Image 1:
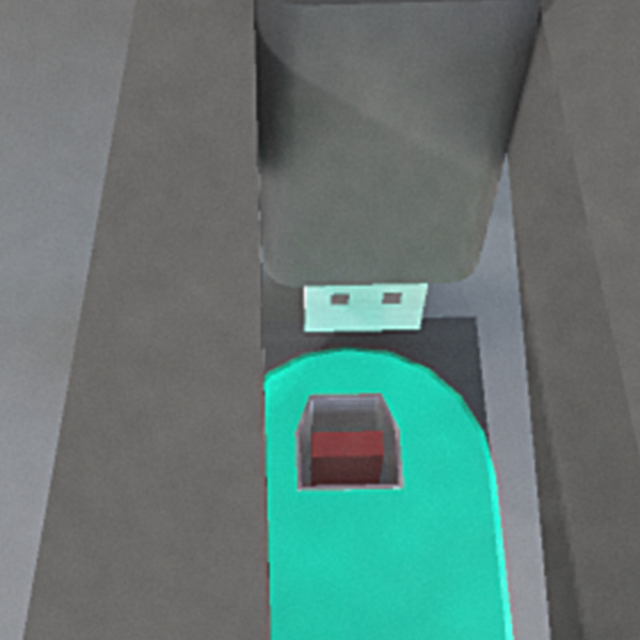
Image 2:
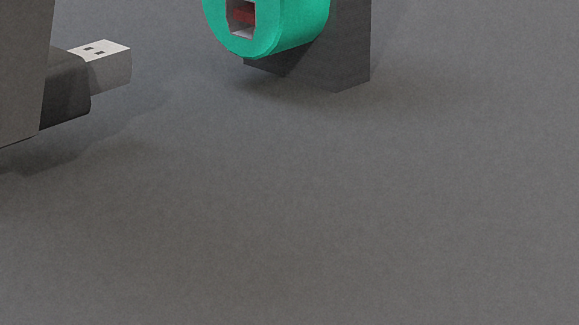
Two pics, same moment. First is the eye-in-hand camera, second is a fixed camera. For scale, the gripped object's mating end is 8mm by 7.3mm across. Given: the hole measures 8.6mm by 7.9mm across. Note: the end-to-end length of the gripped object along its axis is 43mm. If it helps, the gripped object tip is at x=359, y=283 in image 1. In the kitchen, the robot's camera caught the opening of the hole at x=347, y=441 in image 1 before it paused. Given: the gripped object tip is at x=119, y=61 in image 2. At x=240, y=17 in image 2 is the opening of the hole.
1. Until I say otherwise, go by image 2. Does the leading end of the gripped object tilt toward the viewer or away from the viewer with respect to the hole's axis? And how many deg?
toward, 1 degree
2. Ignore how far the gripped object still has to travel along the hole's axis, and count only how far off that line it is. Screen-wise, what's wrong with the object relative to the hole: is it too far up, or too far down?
It's too far down on the screen.
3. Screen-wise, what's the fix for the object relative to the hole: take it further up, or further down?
Take it further up on the screen.
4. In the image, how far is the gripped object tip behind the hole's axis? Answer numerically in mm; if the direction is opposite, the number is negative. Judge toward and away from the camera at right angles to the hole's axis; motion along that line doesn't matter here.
0.6
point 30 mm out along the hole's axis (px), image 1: x=360, y=316
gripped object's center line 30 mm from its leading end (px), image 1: x=381, y=59
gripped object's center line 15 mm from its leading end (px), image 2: x=54, y=82
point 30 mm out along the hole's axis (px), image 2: x=126, y=50
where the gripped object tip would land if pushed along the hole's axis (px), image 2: x=241, y=25
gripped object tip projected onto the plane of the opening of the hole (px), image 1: x=345, y=421
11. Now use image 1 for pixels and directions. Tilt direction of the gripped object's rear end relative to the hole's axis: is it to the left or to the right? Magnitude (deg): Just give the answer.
0 degrees
